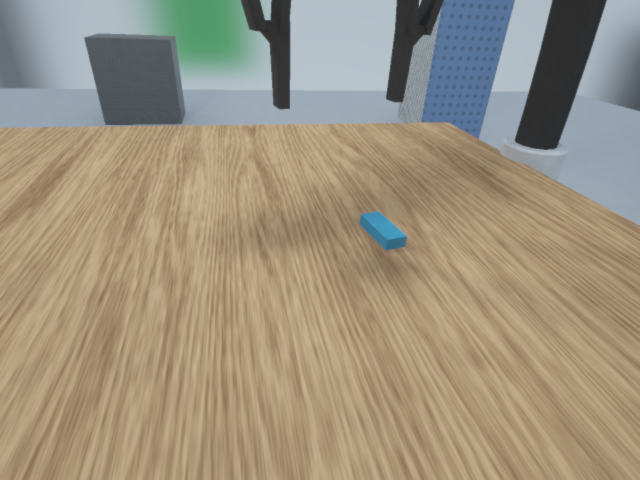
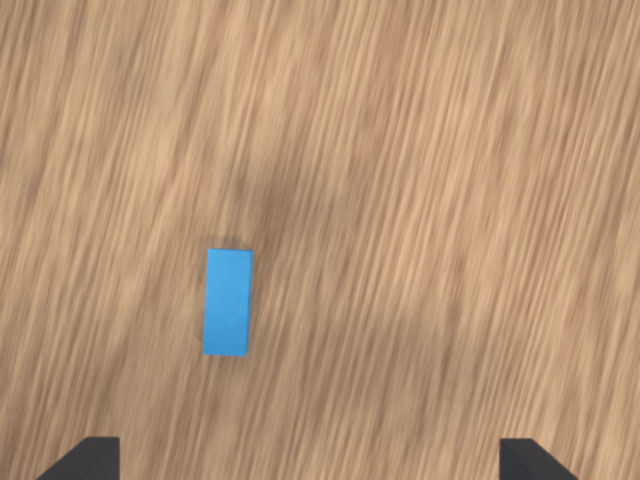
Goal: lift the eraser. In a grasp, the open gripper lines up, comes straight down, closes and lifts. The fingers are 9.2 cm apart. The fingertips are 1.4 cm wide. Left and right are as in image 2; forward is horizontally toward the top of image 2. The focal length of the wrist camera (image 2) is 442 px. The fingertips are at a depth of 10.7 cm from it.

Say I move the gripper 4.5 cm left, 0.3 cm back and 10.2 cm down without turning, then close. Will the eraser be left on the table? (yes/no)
yes

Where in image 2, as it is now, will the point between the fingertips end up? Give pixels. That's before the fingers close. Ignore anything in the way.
(216, 358)

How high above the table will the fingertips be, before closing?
1.6 cm

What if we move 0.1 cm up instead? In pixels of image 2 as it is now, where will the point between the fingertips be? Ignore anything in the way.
(310, 467)

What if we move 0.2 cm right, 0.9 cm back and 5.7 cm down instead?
(317, 407)

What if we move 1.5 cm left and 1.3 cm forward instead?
(250, 412)

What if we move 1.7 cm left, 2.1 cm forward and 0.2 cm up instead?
(236, 381)
